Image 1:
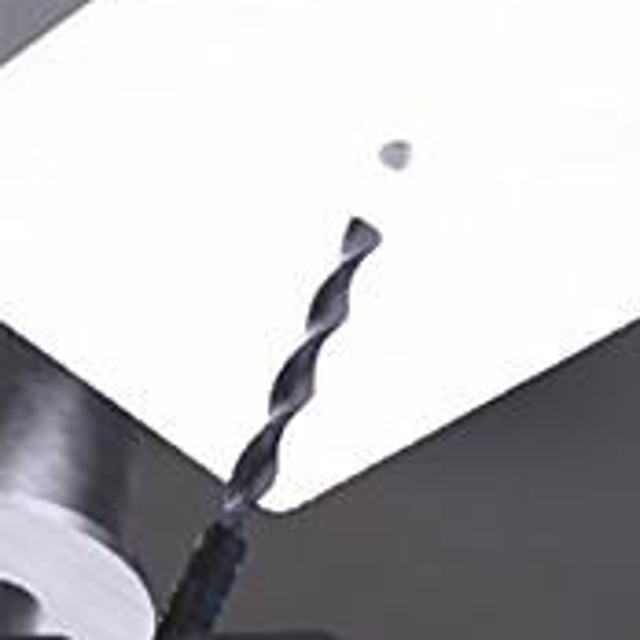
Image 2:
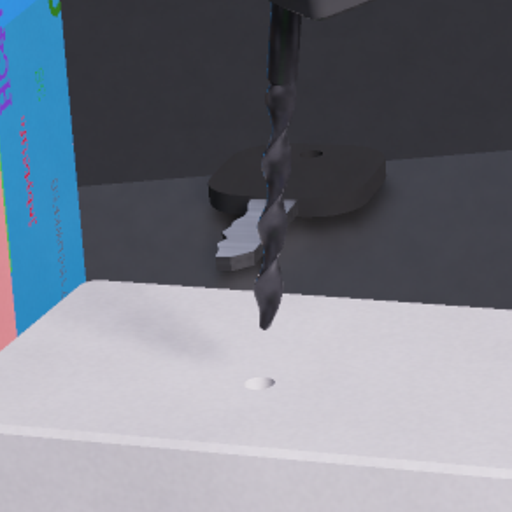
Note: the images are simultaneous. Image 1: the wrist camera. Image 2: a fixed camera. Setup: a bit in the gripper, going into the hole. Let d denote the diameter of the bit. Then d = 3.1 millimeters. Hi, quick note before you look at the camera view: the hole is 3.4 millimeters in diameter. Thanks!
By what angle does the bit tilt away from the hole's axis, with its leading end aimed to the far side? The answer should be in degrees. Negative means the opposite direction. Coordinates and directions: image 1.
-1

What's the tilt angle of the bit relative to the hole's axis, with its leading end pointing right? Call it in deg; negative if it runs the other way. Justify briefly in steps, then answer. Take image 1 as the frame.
Leading end at (367, 227)
30 mm back along its center line: (224, 540)
If it were straight, that would be at (346, 554)
The difference has a component of 122.5 px left
At about 15.79 px/mm, that's 122.5 / 15.79 = 7.8 mm
Its tail end leans asin(7.8 / 30) = 15° that way, so its leading end points right
Final answer: +15

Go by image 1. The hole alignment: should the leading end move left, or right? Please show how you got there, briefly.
Leading end at (367, 227), hole at (398, 155)
Gap along the axis ≈ 7.7 mm
Pushed straight in, it lands at (372, 158)
Its miss has a component of 25.9 px left
Scale that way ≈ 13.11 px/mm
Offset = 25.9 / 13.11 = 2.0 mm
Final answer: right
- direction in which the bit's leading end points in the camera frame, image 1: [0.28, -0.64, 0.72]
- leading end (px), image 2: (265, 321)
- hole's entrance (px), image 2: (259, 383)
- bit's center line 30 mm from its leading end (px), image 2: (281, 78)
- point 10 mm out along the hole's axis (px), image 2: (252, 296)
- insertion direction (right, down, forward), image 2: [0.04, 0.96, 0.29]
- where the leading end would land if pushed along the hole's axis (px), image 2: (270, 388)
